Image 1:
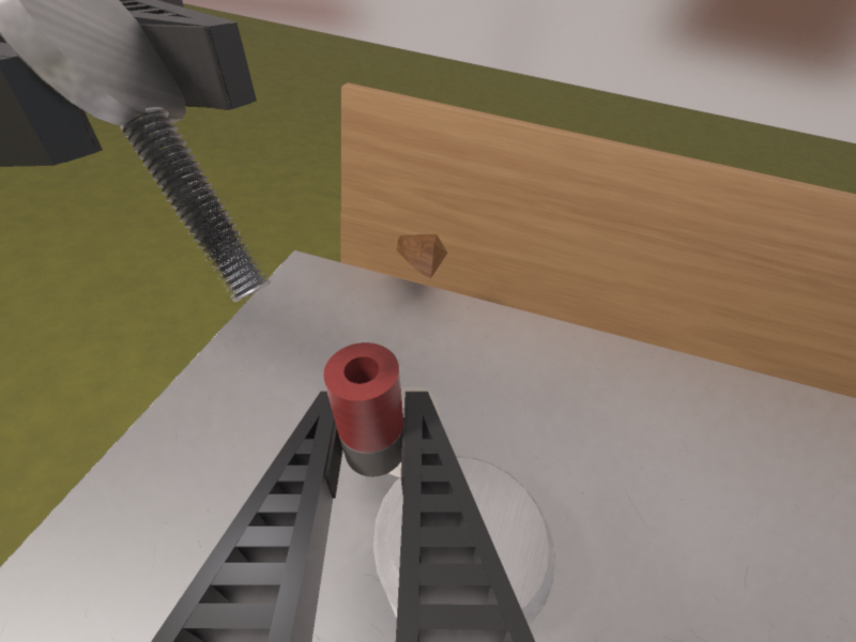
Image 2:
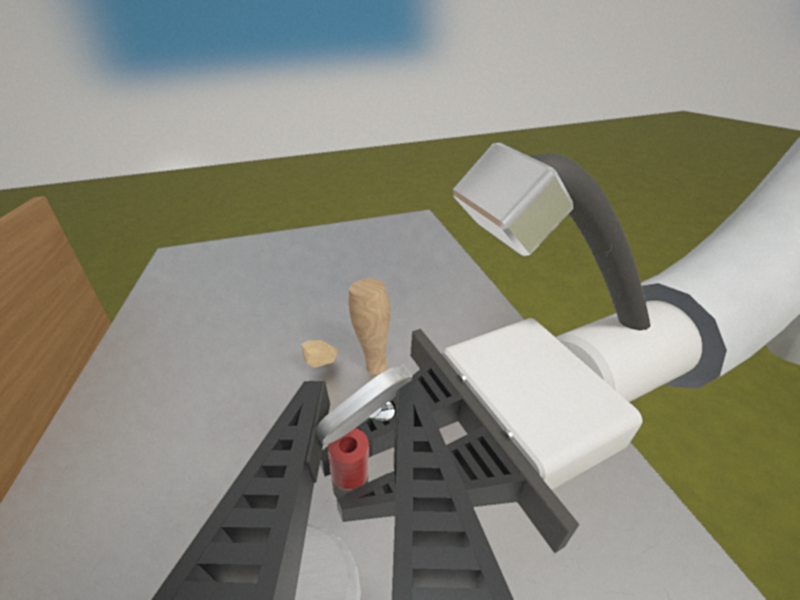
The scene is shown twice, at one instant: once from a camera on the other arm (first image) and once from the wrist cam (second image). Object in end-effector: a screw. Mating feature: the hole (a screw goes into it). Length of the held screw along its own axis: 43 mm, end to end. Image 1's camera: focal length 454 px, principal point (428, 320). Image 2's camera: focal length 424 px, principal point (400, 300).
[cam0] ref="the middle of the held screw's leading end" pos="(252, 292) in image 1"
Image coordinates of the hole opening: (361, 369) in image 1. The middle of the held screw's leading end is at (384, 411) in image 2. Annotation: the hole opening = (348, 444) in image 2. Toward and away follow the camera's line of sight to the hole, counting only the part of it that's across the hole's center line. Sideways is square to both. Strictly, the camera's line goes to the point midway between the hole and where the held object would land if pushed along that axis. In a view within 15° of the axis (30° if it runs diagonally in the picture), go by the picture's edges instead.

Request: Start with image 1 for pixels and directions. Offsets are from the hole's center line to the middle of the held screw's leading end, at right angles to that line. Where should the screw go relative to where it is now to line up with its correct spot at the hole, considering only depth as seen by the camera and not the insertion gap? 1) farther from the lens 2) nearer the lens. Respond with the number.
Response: 1
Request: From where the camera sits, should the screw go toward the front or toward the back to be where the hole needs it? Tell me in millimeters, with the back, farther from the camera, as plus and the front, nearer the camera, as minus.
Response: +4.6 mm
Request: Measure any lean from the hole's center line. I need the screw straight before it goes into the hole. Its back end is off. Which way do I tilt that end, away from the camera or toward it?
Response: Toward the camera.
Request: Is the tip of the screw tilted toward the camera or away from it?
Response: toward
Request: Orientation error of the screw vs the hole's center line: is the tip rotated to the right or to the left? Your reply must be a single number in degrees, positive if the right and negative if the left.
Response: 16
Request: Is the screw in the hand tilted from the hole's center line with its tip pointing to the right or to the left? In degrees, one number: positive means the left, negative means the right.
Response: -16
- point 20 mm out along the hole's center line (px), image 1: (347, 291)
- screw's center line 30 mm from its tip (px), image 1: (115, 75)
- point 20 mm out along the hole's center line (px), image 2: (346, 410)
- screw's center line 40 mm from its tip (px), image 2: (359, 402)
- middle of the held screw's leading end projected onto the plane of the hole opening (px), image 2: (383, 459)
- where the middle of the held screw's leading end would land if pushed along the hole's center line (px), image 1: (295, 408)
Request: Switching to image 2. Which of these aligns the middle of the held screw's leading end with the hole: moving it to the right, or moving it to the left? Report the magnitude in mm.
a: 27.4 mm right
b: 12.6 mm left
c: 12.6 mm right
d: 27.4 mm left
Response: b
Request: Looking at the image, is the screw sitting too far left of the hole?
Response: No
